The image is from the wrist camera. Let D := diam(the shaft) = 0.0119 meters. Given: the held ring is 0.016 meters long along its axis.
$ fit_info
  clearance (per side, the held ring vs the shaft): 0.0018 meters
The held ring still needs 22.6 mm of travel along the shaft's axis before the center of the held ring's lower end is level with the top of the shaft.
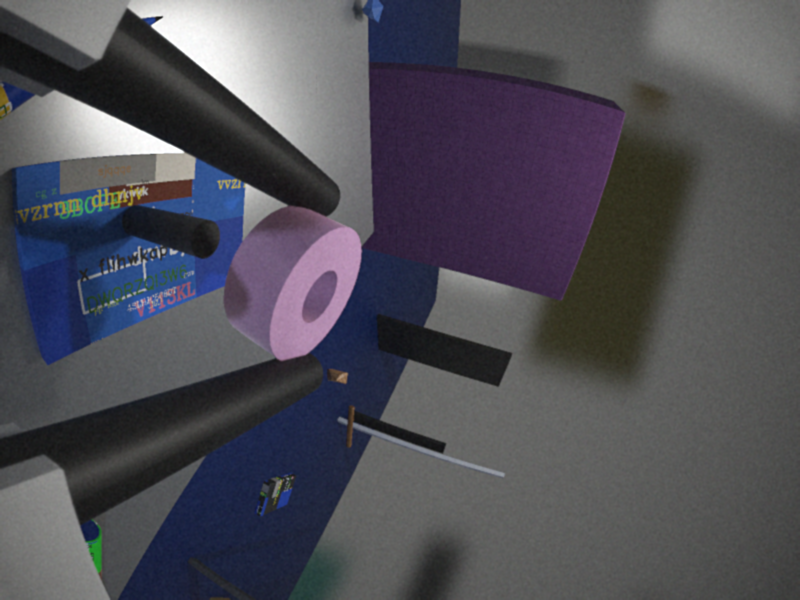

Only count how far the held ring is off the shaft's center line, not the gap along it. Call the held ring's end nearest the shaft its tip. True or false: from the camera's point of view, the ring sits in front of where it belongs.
False

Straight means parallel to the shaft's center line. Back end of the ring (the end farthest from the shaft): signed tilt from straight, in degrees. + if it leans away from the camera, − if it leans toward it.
2°

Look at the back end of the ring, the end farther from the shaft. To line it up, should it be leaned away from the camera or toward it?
Toward it

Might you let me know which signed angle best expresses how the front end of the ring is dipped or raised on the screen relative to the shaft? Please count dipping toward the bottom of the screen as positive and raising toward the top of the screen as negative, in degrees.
-11°

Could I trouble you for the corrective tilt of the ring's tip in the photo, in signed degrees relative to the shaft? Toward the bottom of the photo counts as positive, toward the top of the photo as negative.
+11°

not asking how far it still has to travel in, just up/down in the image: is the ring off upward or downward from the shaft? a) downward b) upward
a

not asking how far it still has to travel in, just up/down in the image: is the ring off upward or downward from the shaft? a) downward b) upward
a

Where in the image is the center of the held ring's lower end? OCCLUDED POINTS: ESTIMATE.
[275, 271]

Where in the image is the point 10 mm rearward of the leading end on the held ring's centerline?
[301, 286]

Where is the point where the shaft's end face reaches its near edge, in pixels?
[196, 236]

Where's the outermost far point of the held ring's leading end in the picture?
[306, 279]

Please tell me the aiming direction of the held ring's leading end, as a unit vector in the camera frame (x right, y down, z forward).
[-0.87, -0.45, 0.22]

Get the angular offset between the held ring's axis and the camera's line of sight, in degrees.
57

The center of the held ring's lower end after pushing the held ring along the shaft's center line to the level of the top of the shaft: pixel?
[221, 255]
